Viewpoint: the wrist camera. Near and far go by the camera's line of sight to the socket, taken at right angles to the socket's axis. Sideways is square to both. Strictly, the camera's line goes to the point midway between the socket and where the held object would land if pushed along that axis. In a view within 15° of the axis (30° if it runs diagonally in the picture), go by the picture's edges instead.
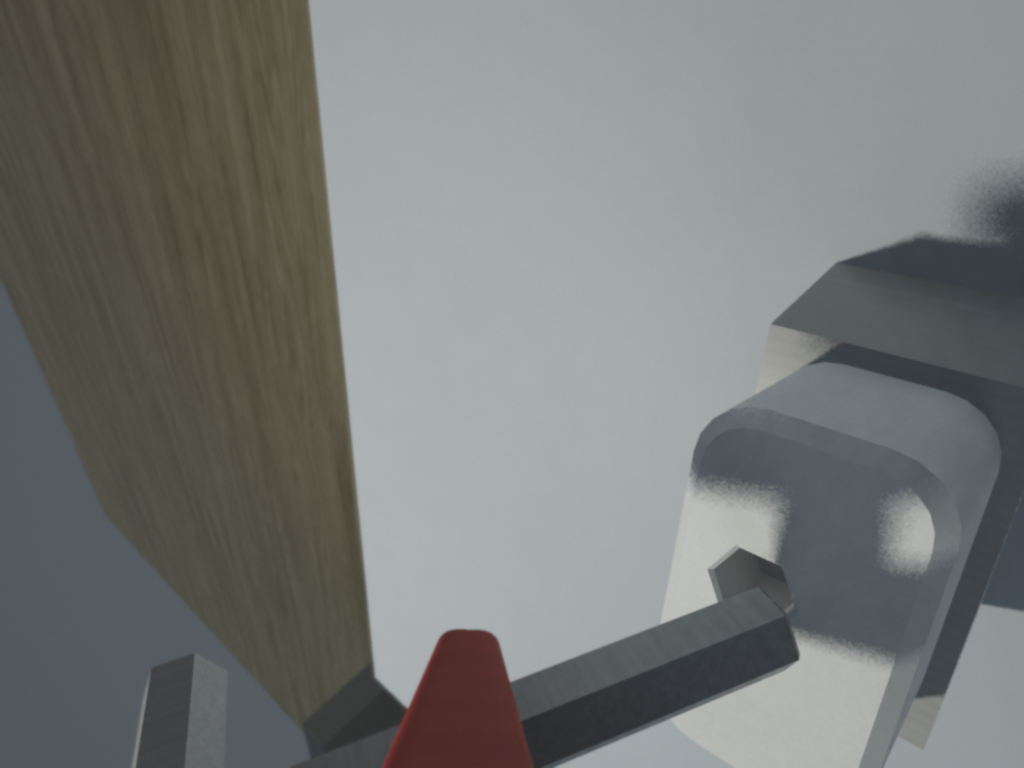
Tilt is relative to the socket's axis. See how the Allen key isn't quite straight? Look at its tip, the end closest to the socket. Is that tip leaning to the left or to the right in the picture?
Right
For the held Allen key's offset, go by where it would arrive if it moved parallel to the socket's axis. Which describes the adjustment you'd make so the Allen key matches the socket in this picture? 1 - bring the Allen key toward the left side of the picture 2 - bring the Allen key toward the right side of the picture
1
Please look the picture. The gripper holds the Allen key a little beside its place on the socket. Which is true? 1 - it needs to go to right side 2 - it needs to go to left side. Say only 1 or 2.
2
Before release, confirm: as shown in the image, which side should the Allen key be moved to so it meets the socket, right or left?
Left
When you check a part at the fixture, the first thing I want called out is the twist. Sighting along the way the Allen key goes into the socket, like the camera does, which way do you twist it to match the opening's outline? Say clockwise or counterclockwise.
clockwise
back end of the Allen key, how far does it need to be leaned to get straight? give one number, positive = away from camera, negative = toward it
-26°
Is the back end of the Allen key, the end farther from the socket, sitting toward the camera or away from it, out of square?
Away from it
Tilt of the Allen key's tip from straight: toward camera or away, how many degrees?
Toward, 26°
